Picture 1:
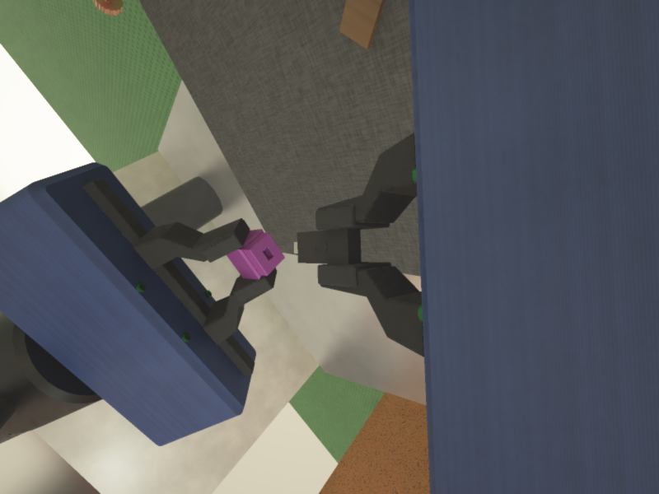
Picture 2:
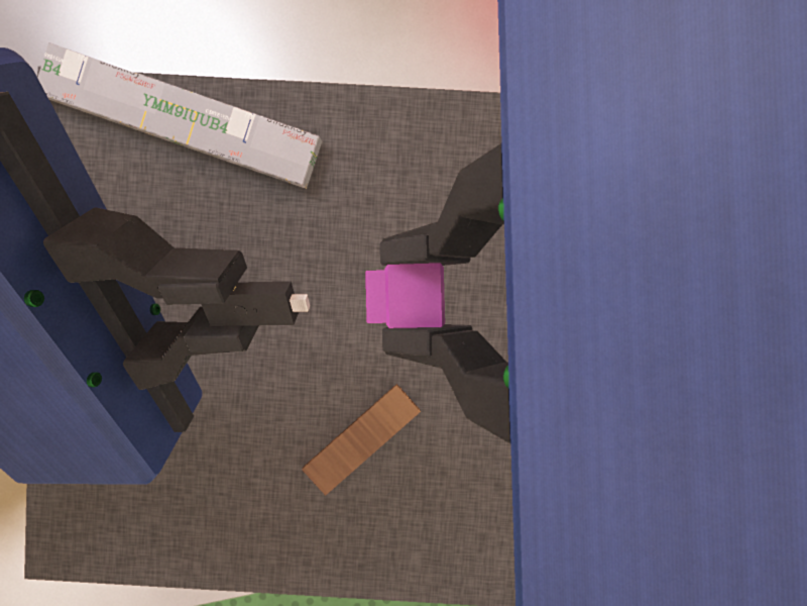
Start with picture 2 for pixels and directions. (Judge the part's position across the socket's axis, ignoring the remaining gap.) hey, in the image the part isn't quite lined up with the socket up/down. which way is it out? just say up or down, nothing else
down
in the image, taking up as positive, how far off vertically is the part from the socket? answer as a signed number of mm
-1.4 mm
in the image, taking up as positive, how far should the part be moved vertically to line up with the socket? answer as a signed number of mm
+1.4 mm
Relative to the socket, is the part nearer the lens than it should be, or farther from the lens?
Farther
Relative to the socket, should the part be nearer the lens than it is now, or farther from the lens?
Nearer
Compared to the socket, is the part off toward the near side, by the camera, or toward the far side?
Toward the far side, 2.1 mm.
